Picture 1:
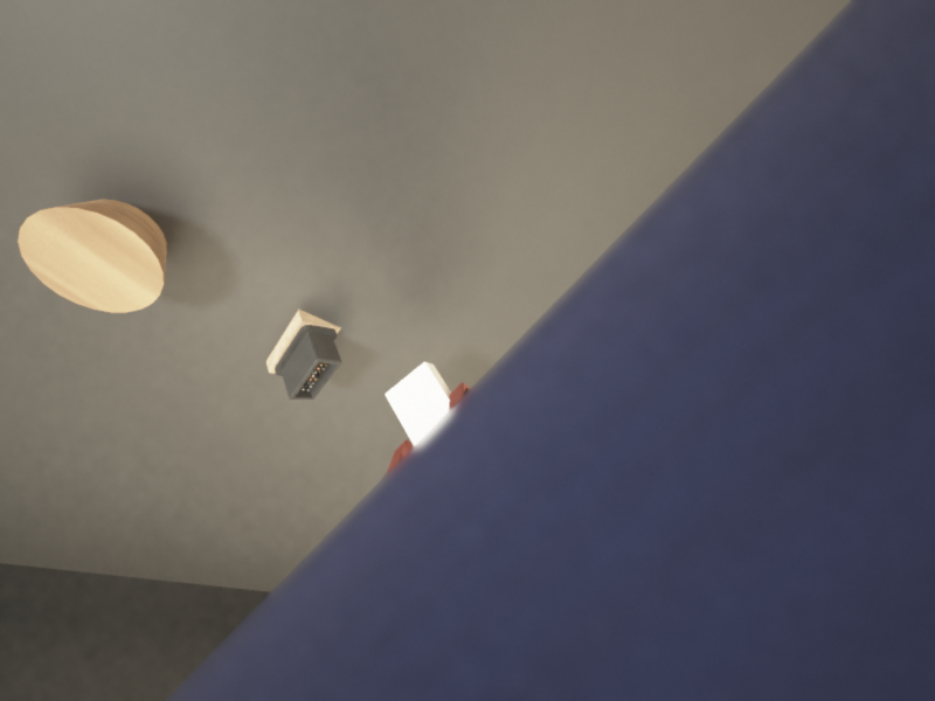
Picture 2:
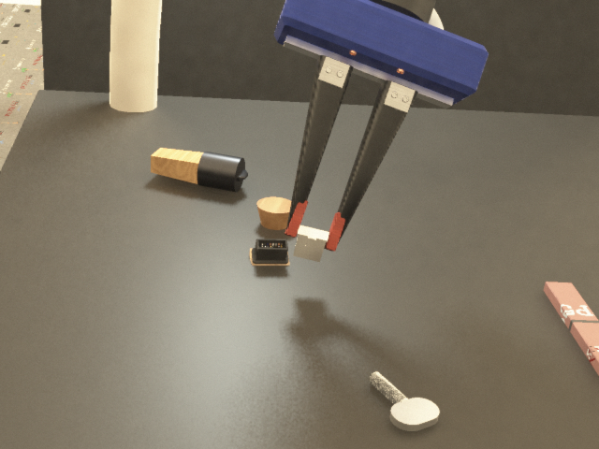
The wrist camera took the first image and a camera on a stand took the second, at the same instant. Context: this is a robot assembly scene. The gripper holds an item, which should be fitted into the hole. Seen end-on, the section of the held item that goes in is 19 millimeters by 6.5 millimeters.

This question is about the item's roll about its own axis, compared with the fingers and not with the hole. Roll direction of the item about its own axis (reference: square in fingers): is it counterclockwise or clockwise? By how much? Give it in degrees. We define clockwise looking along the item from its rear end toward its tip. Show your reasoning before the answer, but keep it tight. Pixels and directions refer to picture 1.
Across its tip, its midline runs from (389, 394) to (428, 362)
Square in the fingers, that would run from (389, 394) to (429, 362)
So it's rolled about 2° counterclockwise
So: 2° counterclockwise
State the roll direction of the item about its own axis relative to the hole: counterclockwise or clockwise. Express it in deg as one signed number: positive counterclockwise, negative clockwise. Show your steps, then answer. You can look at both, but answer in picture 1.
Across its tip, its midline runs from (389, 394) to (428, 362)
Matched to the hole, that would run from (394, 394) to (424, 362)
So it's rolled about 16° clockwise
So: -16
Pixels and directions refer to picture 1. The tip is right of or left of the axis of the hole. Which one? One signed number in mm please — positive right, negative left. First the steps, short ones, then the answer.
Tip at (408, 378), hole at (315, 381)
Gap along the axis ≈ 14.0 mm
Pushed straight in, it lands at (394, 349)
Its miss has a component of 85.0 px right
Scale that way ≈ 2.81 px/mm
Offset = 85.0 / 2.81 = 30.2 mm
So: 30.2
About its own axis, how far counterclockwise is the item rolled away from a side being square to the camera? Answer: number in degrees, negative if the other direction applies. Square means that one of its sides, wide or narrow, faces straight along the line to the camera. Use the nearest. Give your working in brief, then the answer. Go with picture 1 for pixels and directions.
Across its tip, its midline runs from (389, 394) to (428, 362)
Square to the camera, that would run from (385, 392) to (431, 365)
So it's rolled about 21° counterclockwise
So: 21
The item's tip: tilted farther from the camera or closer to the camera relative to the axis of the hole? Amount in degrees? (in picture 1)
7° closer
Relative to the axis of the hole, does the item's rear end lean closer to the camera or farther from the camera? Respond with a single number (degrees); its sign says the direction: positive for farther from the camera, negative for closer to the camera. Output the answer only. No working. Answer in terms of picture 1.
7
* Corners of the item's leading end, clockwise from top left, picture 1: (384, 393), (424, 361), (432, 363), (394, 394)
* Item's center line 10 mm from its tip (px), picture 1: (422, 401)
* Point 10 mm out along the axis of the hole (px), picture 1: (323, 403)
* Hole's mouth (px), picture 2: (272, 243)
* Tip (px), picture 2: (307, 255)
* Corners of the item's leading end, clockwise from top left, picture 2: (294, 248), (321, 254), (319, 262), (292, 256)
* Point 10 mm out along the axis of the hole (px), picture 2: (274, 234)
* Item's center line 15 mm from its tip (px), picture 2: (310, 244)
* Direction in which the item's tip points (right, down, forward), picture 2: [-0.13, 0.53, 0.84]
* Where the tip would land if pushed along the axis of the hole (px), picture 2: (304, 267)
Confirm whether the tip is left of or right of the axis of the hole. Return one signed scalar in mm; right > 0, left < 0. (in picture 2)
25.7
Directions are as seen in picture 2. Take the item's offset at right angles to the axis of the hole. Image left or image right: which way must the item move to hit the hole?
Image left
